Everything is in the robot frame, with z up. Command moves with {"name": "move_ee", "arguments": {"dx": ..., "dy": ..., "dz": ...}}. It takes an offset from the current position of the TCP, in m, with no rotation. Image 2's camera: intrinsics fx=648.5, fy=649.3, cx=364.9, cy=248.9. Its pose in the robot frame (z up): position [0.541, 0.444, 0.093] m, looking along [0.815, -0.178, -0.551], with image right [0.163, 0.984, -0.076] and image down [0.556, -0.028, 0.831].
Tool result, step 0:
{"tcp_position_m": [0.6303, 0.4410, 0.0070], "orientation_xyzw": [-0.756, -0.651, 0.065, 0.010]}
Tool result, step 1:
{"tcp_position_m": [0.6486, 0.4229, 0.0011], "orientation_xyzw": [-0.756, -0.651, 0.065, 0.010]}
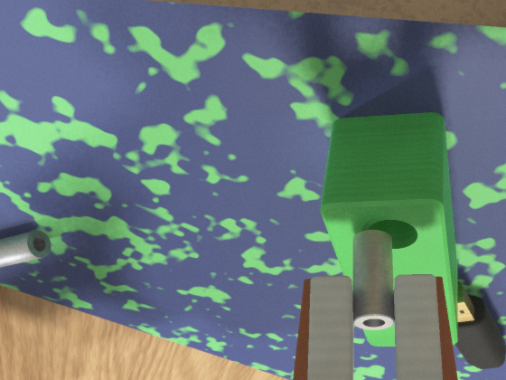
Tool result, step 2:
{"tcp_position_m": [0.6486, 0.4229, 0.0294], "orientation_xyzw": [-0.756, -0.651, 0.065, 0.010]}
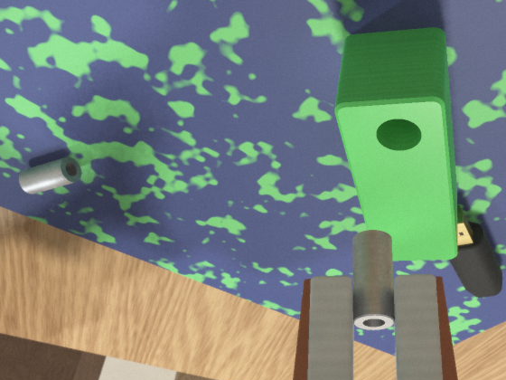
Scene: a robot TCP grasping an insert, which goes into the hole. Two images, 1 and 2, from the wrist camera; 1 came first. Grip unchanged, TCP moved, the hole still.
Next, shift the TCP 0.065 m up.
{"name": "move_ee", "arguments": {"dx": 0.0000, "dy": 0.0000, "dz": 0.0650}}

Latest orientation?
[-0.756, -0.651, 0.065, 0.010]
